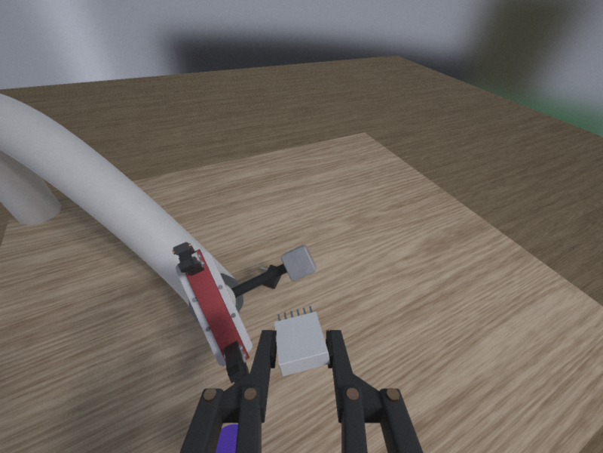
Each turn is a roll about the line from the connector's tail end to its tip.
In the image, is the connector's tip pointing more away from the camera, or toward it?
away

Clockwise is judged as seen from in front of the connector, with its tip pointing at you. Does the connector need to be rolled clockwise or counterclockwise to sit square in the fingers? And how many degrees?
counterclockwise, 10°

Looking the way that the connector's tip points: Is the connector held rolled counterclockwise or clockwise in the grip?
counterclockwise
